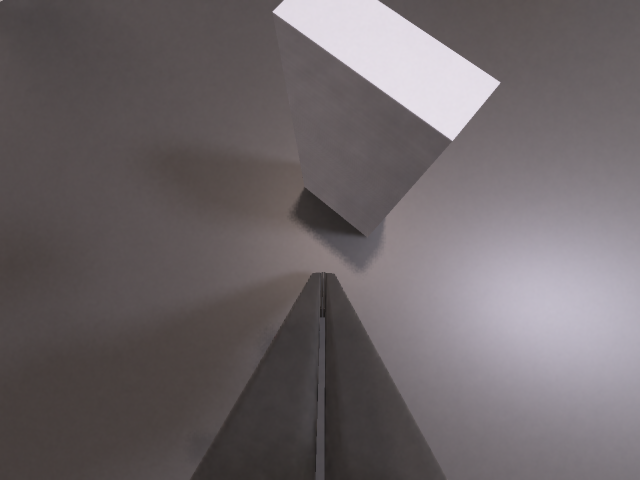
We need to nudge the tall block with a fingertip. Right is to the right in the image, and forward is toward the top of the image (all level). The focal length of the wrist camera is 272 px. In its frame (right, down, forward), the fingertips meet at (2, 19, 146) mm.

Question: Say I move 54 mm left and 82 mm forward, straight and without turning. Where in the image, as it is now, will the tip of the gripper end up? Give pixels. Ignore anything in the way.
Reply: (230, 135)

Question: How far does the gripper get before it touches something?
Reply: All the way

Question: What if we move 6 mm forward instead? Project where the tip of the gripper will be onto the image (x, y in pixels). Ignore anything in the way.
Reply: (323, 265)

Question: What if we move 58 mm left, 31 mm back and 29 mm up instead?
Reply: (184, 348)

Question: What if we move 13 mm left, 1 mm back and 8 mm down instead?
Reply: (301, 277)

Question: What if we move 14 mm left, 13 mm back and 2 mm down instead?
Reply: (297, 301)

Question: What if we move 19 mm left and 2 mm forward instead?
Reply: (288, 272)
